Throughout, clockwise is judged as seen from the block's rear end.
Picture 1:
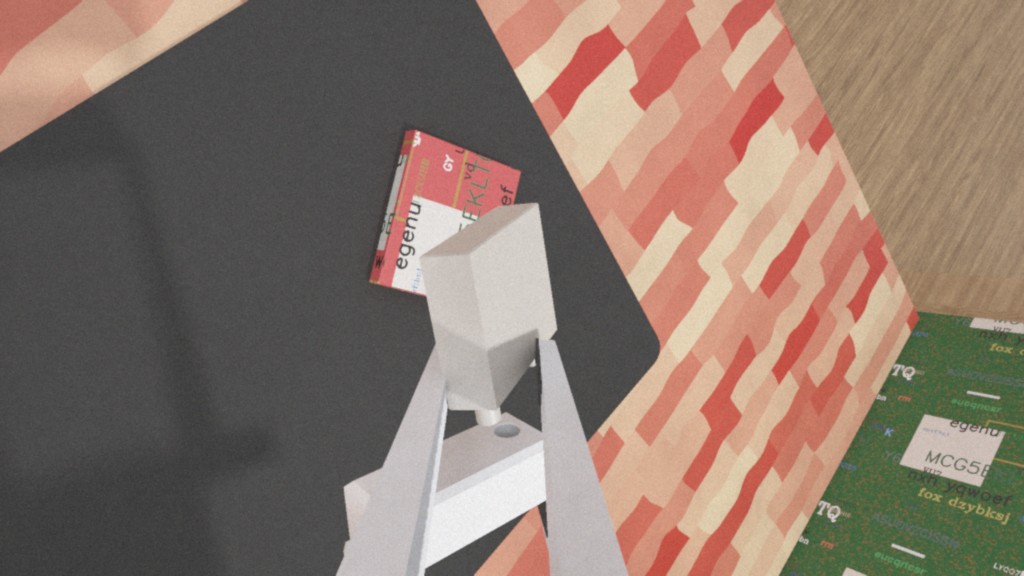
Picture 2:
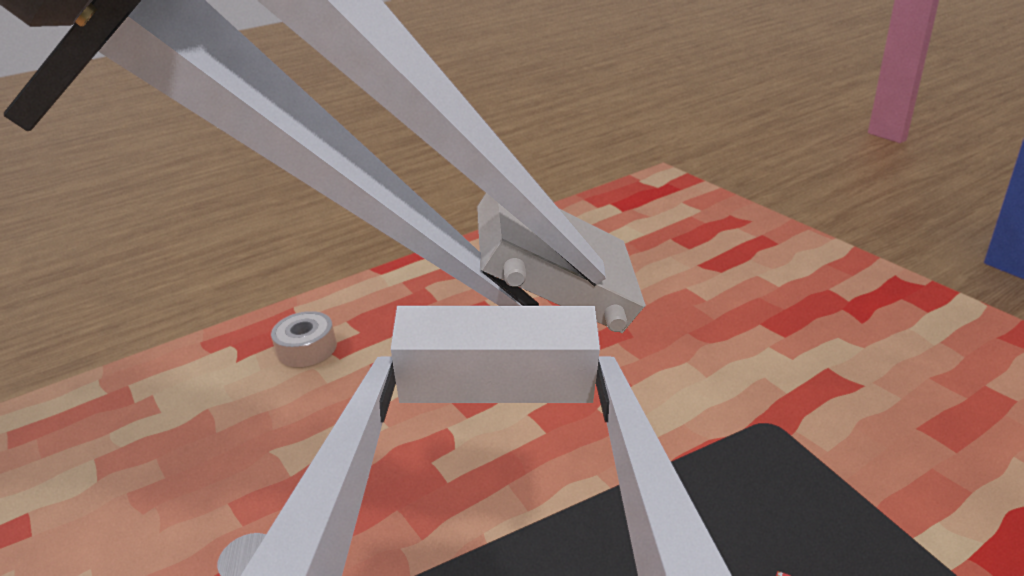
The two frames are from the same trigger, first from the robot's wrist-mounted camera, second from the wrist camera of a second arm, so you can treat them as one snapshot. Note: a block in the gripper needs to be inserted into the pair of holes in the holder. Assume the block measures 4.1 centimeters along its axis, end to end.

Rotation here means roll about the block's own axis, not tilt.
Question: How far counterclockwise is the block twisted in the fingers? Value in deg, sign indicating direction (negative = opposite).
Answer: -19
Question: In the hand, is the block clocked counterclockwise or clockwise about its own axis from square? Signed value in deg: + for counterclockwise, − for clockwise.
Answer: -19
